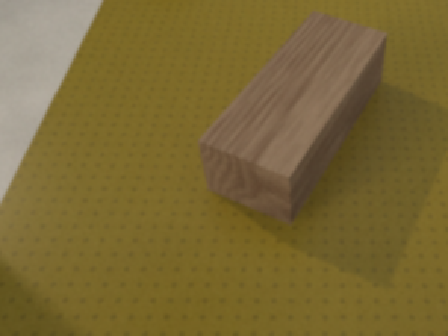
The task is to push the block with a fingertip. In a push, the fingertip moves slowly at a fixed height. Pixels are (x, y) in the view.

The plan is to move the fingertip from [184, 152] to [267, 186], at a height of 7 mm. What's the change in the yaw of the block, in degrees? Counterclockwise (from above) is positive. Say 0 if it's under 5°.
26
